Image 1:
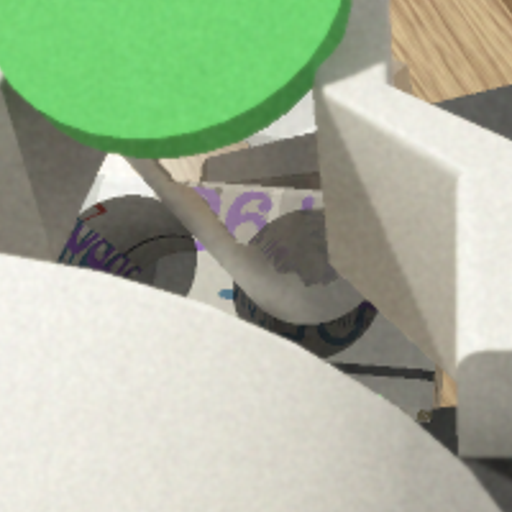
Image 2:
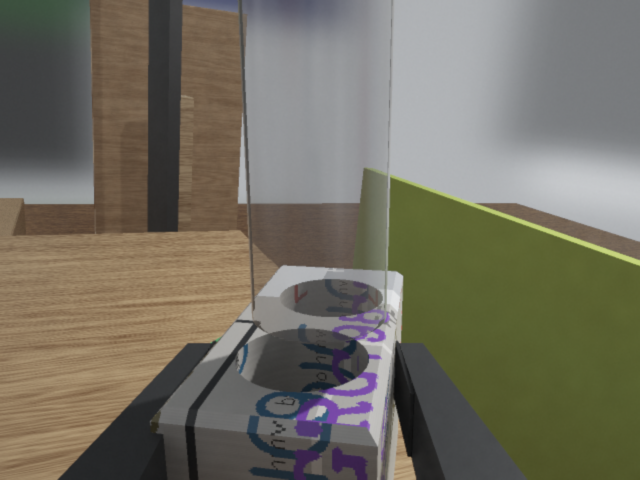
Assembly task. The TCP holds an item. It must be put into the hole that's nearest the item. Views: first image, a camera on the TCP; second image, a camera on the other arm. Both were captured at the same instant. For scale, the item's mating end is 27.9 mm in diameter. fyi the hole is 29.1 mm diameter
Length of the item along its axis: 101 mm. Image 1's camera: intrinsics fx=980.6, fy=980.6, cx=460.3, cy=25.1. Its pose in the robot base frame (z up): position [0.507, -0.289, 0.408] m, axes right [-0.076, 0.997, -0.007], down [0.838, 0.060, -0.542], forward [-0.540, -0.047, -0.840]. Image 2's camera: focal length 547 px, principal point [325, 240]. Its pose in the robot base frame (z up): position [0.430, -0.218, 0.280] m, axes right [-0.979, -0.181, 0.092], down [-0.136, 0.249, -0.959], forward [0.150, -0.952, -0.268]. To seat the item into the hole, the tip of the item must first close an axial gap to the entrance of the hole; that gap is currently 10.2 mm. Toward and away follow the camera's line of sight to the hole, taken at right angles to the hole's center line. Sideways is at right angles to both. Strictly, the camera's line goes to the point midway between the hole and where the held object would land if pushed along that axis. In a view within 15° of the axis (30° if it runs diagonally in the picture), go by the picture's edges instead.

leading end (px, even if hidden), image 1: [312, 247]
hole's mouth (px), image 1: [308, 282]
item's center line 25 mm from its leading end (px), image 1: [291, 208]
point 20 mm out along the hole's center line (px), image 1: [293, 256]
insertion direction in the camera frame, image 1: [0.00, 0.46, 0.89]
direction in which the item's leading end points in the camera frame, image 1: [0.00, 0.46, 0.89]
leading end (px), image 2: [319, 317]
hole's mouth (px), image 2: [302, 356]
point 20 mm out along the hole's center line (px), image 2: [300, 269]
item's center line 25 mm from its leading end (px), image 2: [318, 199]
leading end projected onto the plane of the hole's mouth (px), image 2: [319, 361]
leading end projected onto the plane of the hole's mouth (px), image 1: [319, 261]

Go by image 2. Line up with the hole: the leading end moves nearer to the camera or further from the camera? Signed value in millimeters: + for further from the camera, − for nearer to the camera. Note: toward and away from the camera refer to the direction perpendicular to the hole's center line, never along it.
2.3

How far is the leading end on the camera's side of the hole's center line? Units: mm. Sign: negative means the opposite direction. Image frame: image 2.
2.3

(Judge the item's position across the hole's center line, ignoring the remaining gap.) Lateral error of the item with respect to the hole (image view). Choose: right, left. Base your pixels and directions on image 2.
Right
